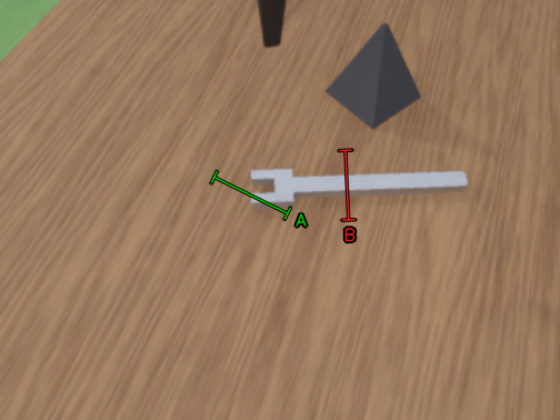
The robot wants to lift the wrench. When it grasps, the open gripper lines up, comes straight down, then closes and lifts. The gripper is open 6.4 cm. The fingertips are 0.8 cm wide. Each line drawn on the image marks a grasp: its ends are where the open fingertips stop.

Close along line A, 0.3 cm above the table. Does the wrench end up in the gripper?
No.
